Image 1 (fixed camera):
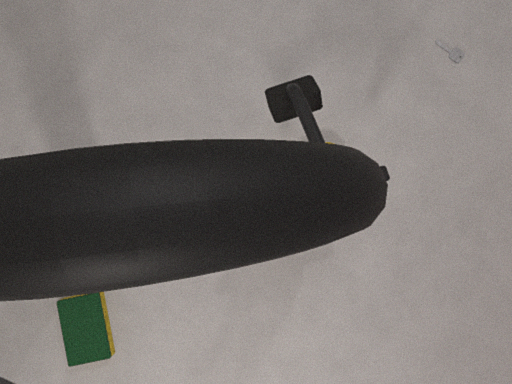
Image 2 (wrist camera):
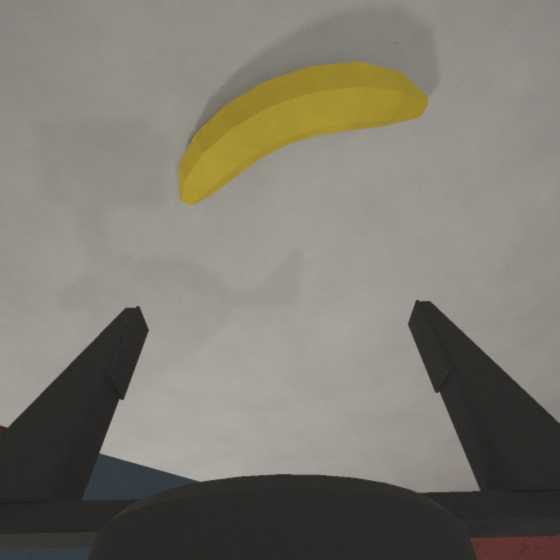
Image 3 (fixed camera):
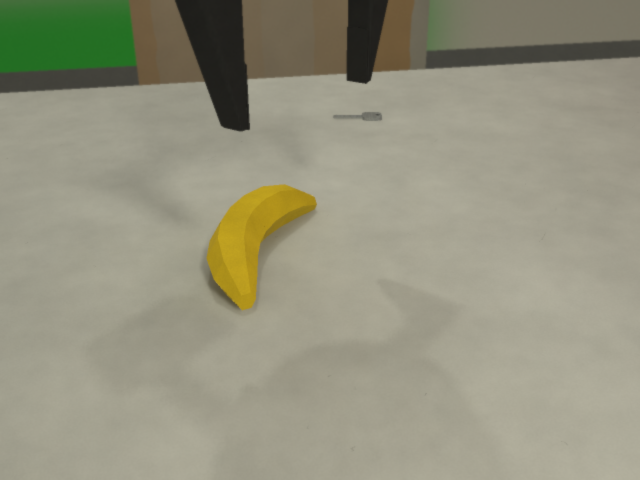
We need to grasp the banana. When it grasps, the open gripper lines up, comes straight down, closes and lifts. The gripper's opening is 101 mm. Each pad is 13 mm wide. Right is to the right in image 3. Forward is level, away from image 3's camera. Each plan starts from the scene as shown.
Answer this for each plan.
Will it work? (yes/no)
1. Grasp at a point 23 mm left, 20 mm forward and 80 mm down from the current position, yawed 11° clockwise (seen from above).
no
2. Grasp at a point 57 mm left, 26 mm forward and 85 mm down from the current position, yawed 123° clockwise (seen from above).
no
